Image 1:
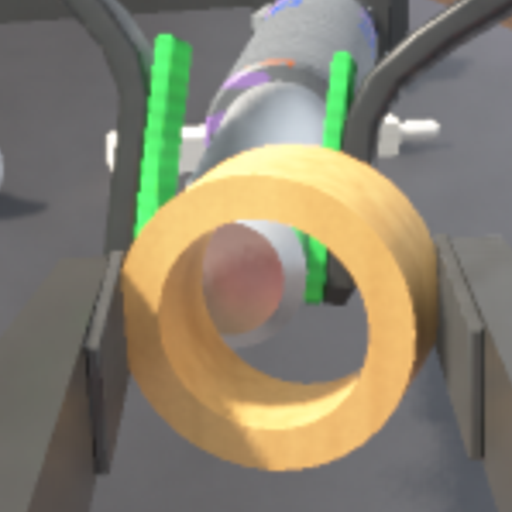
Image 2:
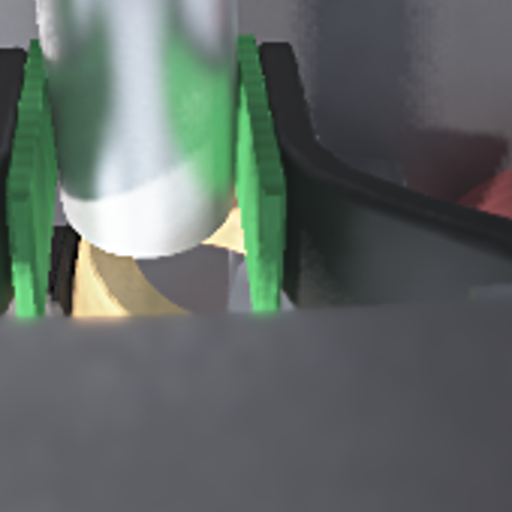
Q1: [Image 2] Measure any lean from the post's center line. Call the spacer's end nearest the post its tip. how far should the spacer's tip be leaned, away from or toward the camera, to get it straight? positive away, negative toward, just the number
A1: +2°
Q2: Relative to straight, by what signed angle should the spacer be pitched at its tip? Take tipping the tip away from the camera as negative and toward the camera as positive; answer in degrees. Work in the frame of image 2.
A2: -2°
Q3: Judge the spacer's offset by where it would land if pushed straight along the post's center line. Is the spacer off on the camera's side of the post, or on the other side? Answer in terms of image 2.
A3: the camera's side
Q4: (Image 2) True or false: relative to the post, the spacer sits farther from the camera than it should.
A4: False
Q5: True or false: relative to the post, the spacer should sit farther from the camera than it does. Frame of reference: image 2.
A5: True
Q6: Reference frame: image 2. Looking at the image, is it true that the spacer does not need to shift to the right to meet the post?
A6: Yes
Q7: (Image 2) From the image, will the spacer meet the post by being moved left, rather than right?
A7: Yes
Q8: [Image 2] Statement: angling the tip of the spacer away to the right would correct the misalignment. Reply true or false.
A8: false
